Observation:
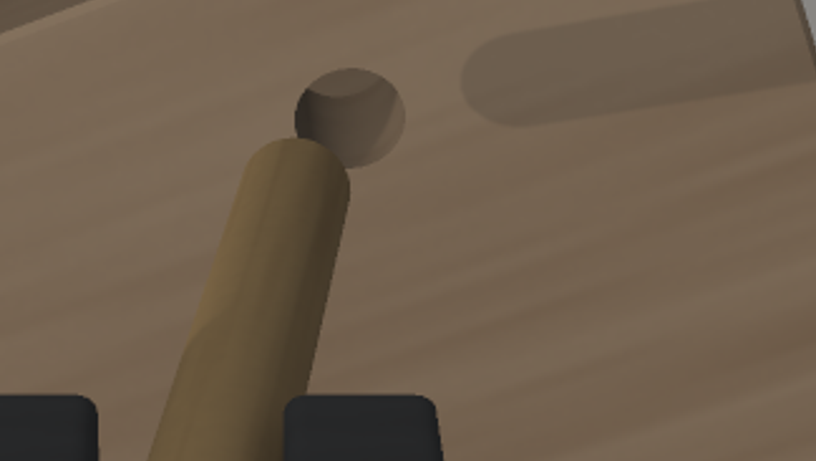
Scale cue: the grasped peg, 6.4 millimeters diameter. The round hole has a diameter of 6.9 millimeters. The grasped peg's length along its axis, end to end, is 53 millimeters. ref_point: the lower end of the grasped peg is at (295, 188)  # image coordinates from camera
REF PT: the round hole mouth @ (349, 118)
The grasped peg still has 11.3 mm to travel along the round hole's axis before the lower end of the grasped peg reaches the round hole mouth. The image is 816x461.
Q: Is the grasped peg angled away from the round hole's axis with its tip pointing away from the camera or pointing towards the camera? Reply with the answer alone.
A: Away
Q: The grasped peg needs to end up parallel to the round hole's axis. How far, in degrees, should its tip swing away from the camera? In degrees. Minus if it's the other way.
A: -4
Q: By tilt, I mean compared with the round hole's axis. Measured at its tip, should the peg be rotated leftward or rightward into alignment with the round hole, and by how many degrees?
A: Leftward, 9°
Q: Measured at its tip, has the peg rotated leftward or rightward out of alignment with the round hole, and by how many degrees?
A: Rightward, 9°
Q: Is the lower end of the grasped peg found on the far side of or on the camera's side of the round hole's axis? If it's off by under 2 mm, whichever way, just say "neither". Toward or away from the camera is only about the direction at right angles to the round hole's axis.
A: neither
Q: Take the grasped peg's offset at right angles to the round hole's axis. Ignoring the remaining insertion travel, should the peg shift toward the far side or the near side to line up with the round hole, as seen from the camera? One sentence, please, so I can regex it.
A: It should shift toward the far side.
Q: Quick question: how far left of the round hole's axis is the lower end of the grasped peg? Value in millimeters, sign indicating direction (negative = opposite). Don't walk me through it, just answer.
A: 4
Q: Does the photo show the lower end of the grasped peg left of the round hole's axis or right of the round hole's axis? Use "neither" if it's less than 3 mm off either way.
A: Left
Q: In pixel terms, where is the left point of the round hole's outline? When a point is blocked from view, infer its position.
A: (294, 126)
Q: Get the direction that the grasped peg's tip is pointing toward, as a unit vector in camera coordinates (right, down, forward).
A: [0.17, -0.39, 0.91]
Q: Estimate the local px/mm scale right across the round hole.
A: 16.1
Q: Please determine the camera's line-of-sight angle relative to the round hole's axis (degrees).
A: 26 deg
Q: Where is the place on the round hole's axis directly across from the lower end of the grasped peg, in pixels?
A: (362, 201)
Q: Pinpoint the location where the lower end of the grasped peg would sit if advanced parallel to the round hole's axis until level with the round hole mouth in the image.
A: (287, 106)
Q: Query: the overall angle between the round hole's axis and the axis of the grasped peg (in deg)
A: 10 deg
